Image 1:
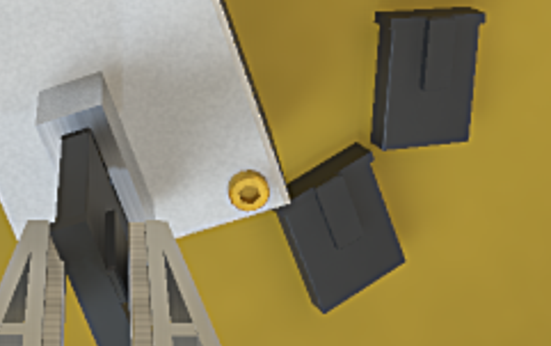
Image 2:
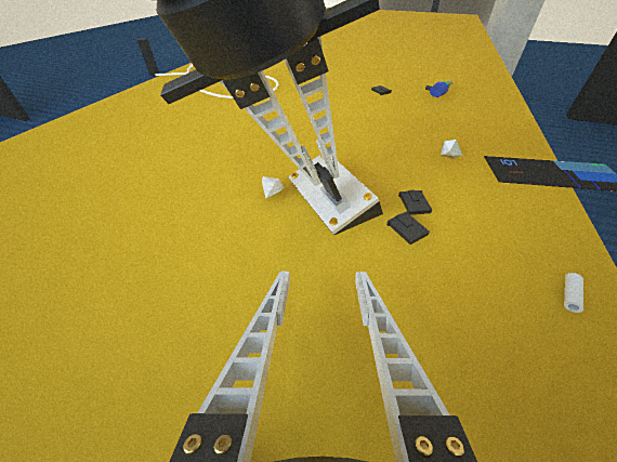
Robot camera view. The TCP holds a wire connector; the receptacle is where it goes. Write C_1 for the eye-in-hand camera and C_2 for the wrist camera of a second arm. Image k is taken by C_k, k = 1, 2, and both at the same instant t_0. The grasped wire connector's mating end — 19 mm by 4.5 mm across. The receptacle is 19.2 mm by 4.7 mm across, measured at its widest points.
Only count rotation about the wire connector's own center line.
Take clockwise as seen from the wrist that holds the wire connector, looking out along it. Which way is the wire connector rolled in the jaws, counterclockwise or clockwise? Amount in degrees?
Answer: 20° counterclockwise
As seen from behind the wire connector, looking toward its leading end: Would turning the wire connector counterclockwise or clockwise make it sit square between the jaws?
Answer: clockwise
